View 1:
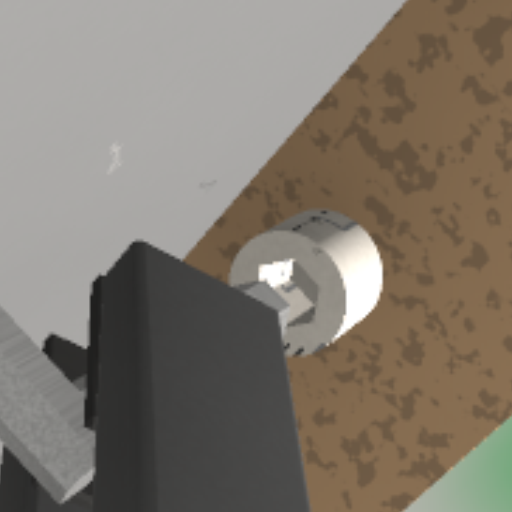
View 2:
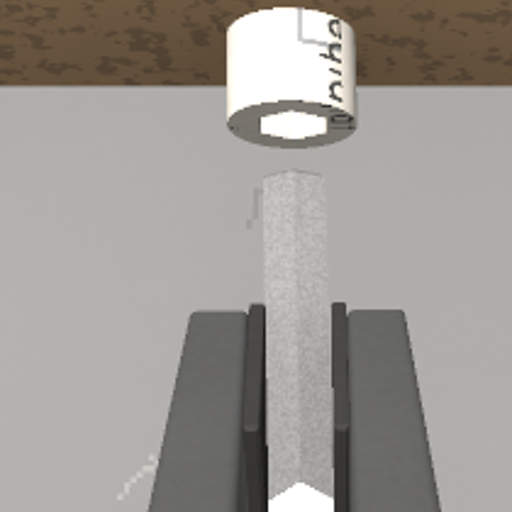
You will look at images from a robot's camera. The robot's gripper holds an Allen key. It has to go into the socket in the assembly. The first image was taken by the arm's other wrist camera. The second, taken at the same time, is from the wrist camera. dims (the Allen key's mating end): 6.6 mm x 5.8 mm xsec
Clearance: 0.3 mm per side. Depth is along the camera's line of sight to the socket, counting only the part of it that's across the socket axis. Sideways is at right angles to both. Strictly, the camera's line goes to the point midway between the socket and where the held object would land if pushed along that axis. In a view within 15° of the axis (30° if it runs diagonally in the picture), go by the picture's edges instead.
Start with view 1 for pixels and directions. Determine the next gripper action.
It's lined up and straight, so slide it straight in.
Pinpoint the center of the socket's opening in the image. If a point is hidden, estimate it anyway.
[286, 294]
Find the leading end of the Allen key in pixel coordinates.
[261, 310]
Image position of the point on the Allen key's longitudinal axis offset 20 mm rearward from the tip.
[149, 383]
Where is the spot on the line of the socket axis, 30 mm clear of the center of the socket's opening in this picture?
[120, 401]
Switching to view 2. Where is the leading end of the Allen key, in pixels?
[294, 179]
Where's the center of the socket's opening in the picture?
[292, 125]
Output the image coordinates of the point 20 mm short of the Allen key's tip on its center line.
[299, 387]
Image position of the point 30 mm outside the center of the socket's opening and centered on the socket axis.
[297, 437]
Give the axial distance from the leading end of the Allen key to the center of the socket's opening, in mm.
5
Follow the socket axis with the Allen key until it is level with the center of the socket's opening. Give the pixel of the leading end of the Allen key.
[293, 125]
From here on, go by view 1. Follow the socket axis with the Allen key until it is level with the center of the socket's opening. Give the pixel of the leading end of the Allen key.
[286, 294]
